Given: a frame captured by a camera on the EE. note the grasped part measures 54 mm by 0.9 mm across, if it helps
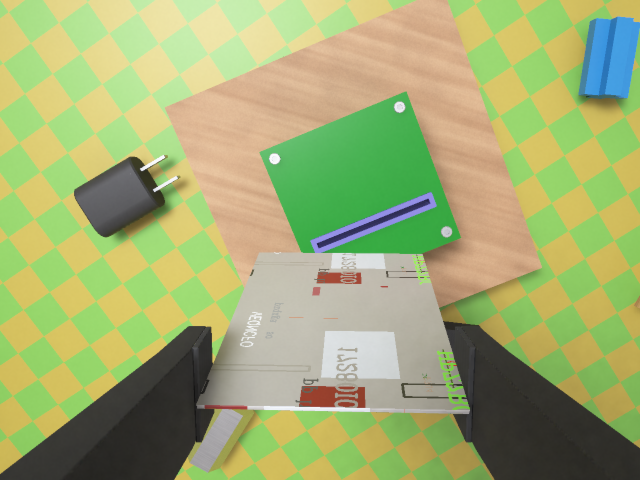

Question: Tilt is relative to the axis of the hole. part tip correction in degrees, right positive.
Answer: -2
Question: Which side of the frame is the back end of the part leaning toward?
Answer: Left
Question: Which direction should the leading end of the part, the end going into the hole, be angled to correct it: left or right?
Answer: left
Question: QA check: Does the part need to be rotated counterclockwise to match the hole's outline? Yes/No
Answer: Yes
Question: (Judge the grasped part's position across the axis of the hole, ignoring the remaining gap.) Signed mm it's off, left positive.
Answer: 16.8 mm
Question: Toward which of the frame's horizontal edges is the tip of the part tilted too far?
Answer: Toward the top edge
